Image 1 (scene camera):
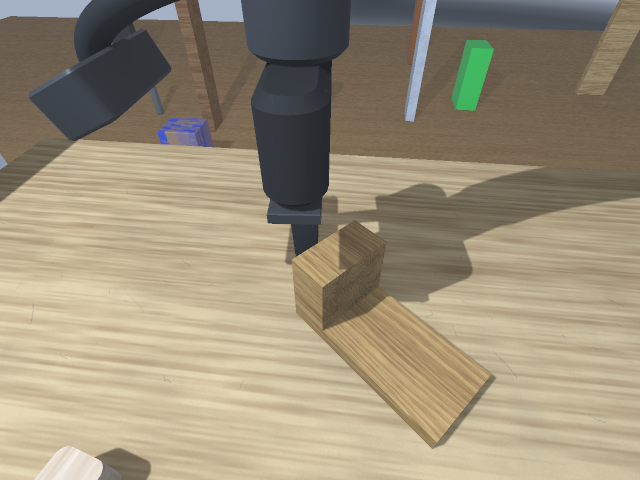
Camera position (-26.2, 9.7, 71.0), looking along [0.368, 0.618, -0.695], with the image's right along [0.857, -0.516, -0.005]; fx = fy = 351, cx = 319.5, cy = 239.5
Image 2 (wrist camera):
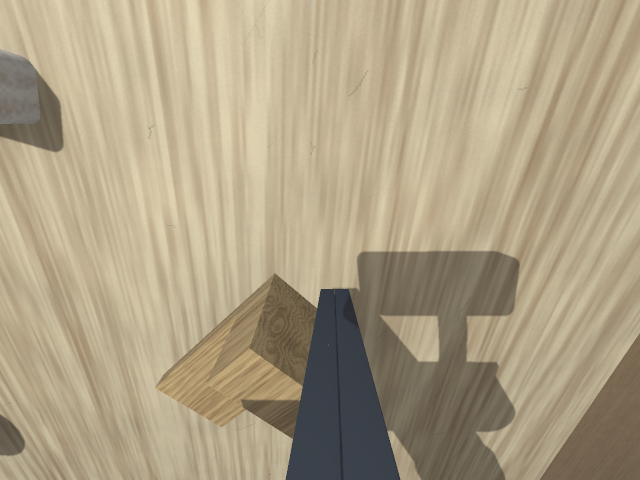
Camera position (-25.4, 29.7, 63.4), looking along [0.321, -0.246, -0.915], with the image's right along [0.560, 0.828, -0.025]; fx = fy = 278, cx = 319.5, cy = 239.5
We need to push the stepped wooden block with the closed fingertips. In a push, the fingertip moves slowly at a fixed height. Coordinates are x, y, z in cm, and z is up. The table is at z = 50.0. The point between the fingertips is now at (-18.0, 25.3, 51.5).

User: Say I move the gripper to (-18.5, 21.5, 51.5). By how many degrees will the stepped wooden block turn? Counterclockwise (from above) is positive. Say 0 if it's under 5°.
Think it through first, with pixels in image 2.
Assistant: The push goes from (334, 299) to (271, 324).
In image 2, it goes mostly left.
The center of mass is at (263, 358). Projected to the push's height, it's at (264, 353).
The push's line passes above the center of mass.
Pushing left, above the center of mass, turns it counterclockwise.
Answer: 15

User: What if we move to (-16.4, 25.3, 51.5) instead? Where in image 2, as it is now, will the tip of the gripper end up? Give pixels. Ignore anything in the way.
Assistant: (350, 320)

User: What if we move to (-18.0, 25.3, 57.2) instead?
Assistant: (338, 402)

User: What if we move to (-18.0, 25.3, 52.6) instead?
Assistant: (335, 312)

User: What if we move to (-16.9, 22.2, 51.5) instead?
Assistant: (298, 338)

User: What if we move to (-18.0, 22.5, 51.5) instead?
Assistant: (291, 322)
